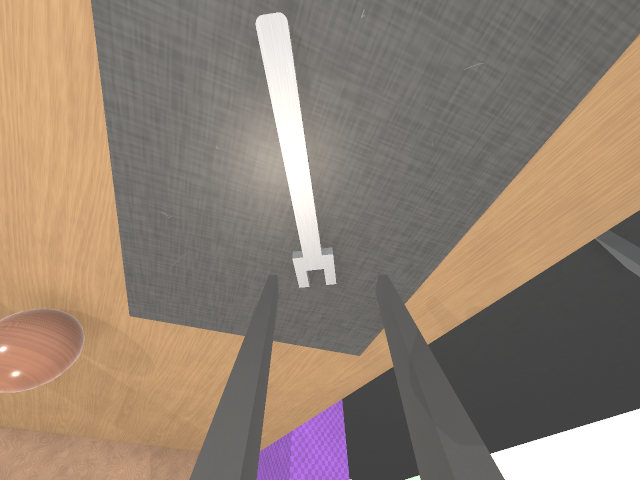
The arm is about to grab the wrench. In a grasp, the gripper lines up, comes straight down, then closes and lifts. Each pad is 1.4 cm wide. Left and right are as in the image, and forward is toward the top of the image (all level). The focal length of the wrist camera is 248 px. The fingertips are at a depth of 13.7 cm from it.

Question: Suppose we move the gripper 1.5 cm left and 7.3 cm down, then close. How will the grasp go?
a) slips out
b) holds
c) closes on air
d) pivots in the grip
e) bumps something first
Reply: b
